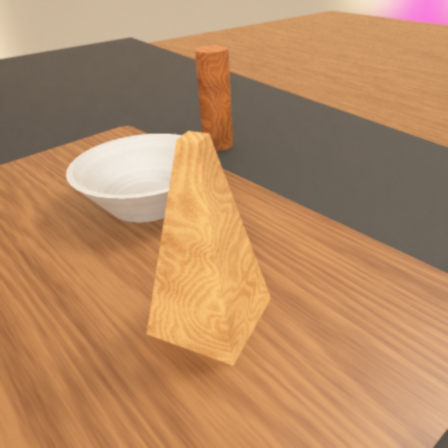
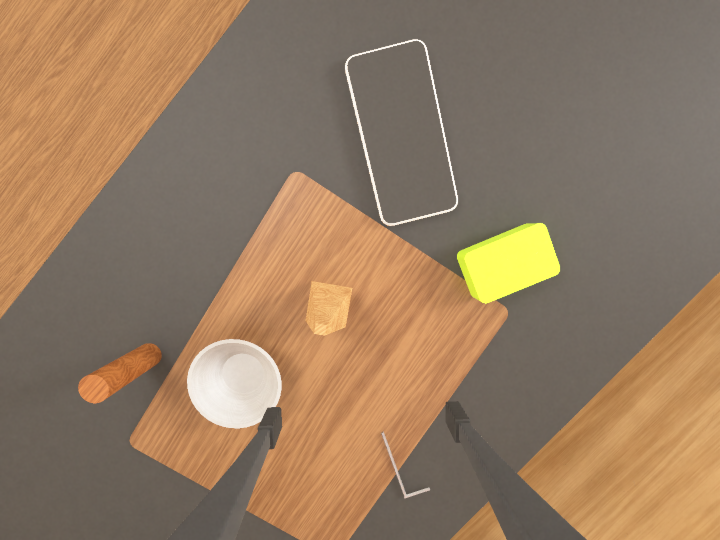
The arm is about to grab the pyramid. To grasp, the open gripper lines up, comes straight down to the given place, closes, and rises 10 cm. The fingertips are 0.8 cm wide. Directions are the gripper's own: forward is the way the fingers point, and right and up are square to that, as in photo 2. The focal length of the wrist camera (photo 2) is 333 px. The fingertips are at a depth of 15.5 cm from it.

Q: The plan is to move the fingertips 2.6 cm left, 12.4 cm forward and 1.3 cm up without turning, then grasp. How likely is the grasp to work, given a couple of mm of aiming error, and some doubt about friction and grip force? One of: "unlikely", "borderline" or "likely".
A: likely
